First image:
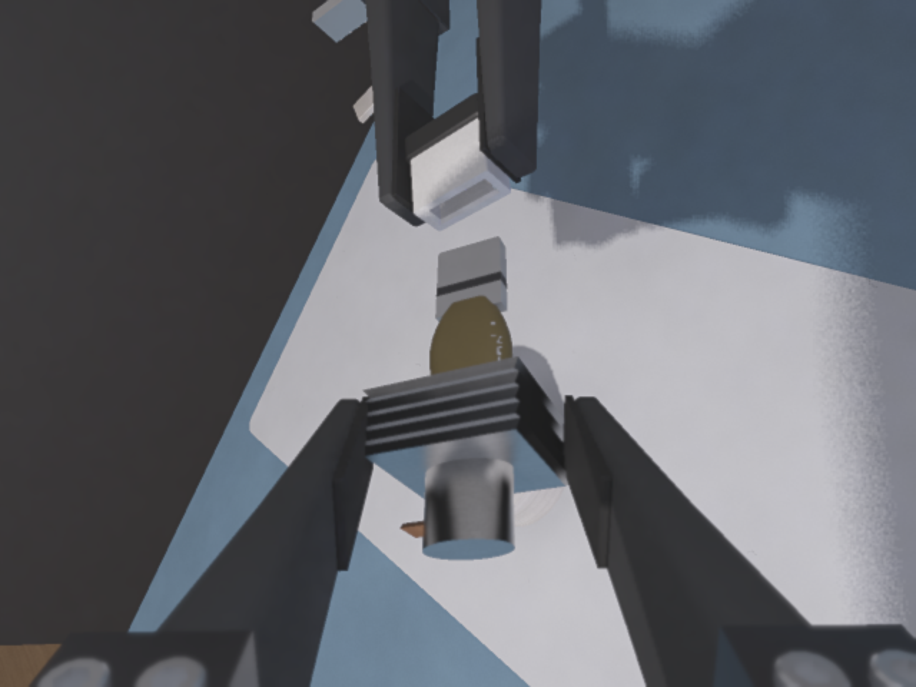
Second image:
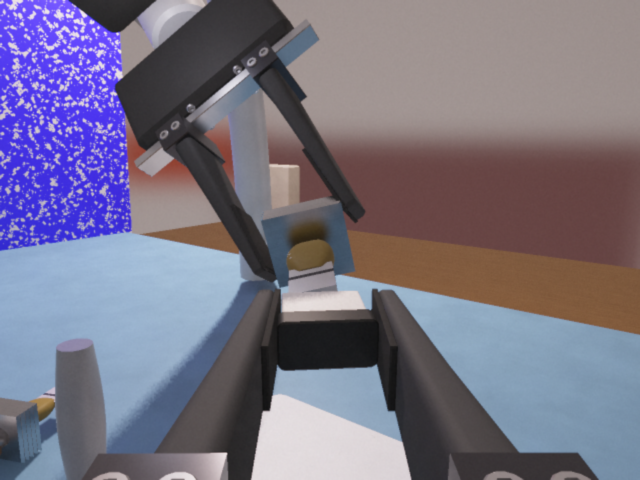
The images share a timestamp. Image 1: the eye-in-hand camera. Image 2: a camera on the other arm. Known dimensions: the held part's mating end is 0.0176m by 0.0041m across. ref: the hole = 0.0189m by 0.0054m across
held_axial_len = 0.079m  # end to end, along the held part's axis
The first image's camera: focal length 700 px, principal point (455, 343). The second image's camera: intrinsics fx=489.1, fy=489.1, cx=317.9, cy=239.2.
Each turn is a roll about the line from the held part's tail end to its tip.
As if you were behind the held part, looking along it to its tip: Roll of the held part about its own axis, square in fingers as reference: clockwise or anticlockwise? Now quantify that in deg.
Anticlockwise, 24.8°
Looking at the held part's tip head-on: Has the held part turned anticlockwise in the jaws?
No
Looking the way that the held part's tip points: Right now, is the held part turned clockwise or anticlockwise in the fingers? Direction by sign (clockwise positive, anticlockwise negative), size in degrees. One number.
-24.8
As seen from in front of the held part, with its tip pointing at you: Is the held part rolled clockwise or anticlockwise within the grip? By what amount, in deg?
Clockwise, 24.8°
